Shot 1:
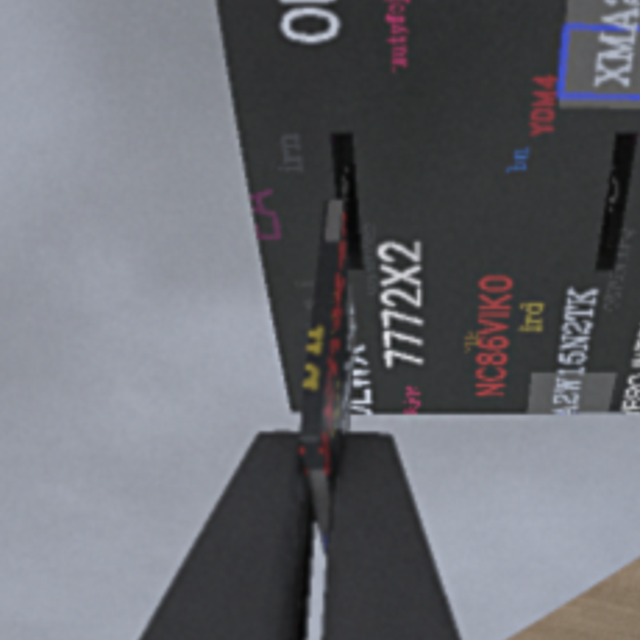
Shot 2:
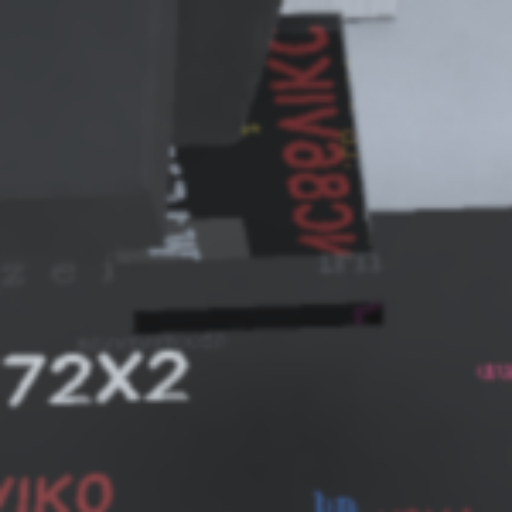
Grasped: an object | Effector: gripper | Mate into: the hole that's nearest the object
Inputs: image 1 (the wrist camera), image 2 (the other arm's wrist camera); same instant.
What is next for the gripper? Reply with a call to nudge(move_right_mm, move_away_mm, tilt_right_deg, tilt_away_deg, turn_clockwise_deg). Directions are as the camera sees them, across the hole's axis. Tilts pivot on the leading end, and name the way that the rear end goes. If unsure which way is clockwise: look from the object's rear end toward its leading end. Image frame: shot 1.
nudge(0.0, 0.2, 0, 0, 0)
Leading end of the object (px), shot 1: (341, 270)
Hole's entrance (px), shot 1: (347, 205)
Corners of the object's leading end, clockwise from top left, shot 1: (324, 198), (343, 198), (356, 333), (340, 333)
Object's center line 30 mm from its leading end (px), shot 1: (323, 486)
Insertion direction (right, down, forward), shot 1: [0.00, -0.74, 0.67]
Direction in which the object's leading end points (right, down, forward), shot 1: [0.00, -0.74, 0.67]
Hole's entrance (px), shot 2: (258, 318)
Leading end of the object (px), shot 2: (245, 250)
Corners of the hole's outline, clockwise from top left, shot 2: (133, 310), (383, 301), (383, 325), (132, 334)
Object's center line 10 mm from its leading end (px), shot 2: (231, 185)
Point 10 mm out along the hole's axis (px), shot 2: (245, 259)
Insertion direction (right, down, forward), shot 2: [-0.01, 0.49, 0.87]
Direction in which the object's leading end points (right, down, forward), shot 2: [-0.01, 0.49, 0.87]
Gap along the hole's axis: 11.5 mm
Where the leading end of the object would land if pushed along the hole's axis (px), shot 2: (260, 317)
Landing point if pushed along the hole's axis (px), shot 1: (347, 204)
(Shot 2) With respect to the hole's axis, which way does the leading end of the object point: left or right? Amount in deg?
0°
